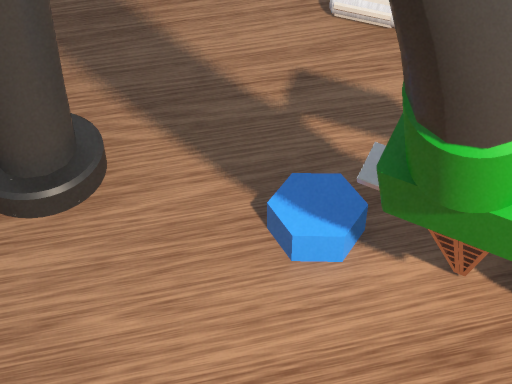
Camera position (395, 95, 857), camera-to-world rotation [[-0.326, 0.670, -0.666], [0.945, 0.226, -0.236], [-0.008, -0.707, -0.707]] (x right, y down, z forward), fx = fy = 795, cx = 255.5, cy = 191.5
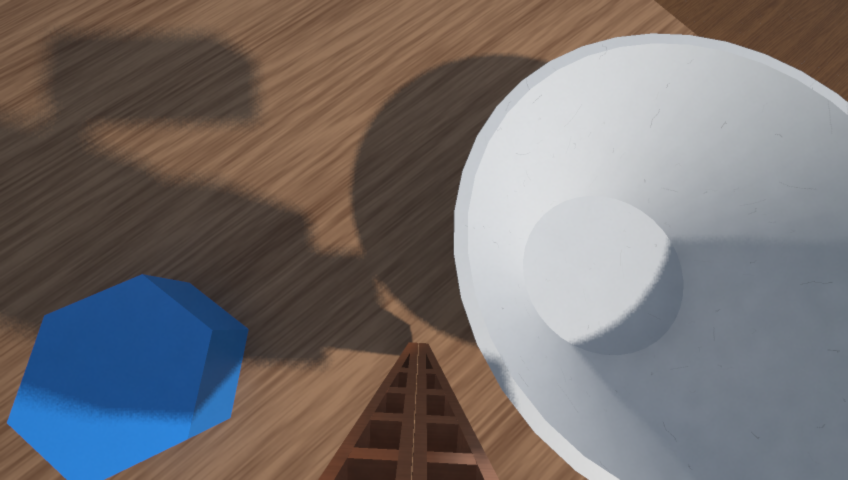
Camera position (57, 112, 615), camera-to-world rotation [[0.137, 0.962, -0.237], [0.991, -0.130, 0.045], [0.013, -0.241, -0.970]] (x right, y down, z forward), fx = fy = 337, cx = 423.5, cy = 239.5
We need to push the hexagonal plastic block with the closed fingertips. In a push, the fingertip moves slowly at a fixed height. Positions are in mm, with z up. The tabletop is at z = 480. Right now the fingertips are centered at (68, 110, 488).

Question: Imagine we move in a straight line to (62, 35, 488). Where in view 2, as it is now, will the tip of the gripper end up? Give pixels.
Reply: (203, 367)

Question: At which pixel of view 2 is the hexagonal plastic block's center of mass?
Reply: (143, 369)

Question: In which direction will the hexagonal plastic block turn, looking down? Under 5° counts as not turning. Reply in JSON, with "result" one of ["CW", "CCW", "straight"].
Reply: {"result": "straight"}

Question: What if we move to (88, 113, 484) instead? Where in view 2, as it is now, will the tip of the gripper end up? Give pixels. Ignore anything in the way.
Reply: (434, 410)

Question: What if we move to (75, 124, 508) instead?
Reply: (468, 378)
